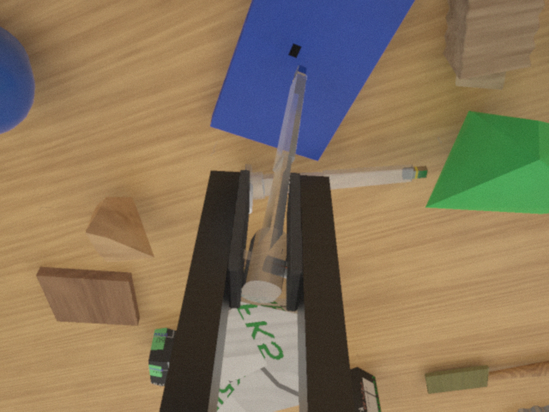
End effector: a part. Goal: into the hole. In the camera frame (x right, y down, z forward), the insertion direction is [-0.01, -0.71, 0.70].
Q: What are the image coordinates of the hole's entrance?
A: [294, 50]

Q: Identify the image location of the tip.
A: [300, 70]

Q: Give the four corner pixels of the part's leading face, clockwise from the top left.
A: [299, 64], [306, 67], [302, 76], [294, 73]

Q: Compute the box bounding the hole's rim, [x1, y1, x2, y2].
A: [288, 43, 301, 58]

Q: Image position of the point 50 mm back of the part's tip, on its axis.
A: [275, 211]

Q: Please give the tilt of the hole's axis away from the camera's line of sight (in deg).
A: 25°

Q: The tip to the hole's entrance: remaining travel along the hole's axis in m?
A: 0.0042 m

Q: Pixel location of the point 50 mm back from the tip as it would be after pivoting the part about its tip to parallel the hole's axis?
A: [312, 187]

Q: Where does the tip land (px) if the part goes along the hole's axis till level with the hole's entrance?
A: [299, 63]

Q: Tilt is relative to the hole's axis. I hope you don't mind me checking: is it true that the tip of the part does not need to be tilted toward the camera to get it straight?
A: Yes

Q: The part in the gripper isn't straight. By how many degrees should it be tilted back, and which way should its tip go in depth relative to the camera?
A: 8°, tip away from the camera

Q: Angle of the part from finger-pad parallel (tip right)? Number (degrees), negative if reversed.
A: 7

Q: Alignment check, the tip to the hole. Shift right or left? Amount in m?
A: Left, 0.0011 m

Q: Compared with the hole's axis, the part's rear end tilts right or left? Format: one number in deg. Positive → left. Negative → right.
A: 10

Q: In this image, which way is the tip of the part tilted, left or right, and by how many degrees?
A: Right, 10 degrees

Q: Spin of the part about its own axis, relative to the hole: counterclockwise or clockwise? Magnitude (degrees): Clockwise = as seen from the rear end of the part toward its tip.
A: Counterclockwise, 1°

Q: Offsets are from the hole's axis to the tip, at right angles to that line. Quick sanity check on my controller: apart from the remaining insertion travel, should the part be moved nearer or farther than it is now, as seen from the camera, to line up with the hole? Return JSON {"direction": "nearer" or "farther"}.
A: {"direction": "nearer"}

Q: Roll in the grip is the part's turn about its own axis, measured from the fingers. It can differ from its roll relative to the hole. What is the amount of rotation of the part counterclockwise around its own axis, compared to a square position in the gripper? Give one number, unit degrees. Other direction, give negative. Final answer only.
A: -18

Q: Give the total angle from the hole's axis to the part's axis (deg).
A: 13°
